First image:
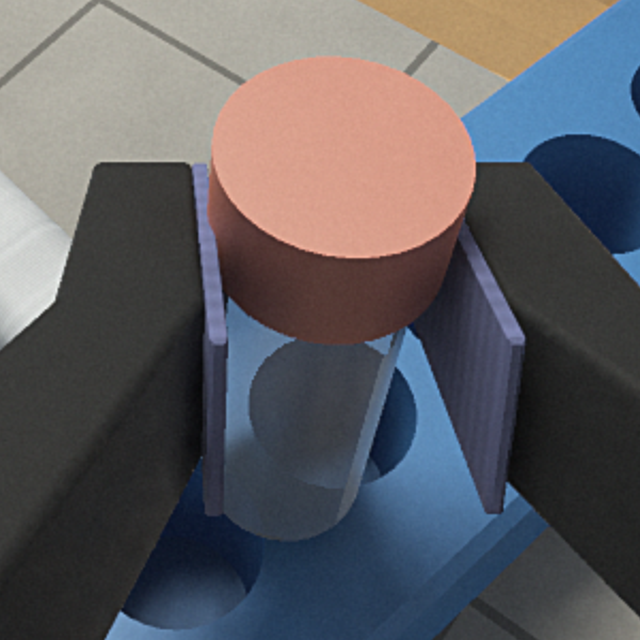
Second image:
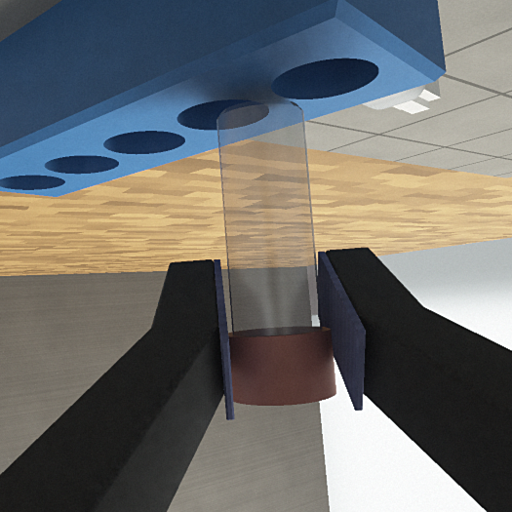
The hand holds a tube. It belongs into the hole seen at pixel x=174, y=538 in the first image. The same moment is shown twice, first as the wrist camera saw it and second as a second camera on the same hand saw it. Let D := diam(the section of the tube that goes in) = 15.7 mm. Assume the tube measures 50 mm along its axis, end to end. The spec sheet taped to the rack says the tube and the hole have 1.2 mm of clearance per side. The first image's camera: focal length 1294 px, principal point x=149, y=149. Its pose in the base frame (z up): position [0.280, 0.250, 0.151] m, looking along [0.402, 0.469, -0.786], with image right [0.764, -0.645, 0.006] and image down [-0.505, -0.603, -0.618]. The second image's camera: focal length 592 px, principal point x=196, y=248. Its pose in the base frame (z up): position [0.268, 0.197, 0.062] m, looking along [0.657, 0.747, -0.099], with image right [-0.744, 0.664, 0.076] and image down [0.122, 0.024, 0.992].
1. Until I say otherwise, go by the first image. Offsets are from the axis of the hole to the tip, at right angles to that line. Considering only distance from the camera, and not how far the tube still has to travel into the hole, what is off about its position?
It is too far from the camera
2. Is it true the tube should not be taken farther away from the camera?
Yes
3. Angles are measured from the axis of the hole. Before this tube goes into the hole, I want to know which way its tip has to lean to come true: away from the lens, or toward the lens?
Away from the lens
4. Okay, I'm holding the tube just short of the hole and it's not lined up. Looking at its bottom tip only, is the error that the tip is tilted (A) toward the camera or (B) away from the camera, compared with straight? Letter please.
A
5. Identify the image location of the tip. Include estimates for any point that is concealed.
x=280, y=470
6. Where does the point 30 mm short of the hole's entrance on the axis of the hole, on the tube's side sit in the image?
x=182, y=399
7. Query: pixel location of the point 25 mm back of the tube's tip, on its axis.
x=306, y=339
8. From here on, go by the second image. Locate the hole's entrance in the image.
x=324, y=80
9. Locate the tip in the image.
x=259, y=112
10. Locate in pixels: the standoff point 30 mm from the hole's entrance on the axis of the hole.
x=341, y=255
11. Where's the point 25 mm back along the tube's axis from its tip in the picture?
x=270, y=249
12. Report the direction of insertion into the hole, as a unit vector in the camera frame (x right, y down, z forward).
[-0.08, -0.99, 0.10]
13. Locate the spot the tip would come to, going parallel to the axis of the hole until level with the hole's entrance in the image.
x=258, y=98
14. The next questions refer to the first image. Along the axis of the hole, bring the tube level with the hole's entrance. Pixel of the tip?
x=278, y=481
